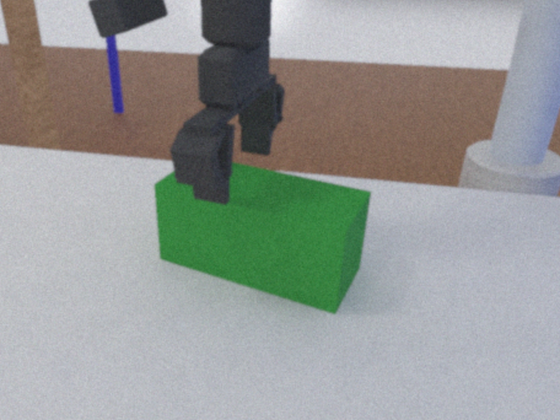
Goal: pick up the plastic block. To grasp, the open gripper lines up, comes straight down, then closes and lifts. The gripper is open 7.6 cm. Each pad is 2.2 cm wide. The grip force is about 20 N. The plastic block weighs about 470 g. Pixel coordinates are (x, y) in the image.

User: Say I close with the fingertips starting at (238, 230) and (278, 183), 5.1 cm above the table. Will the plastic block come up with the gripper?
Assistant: Yes.
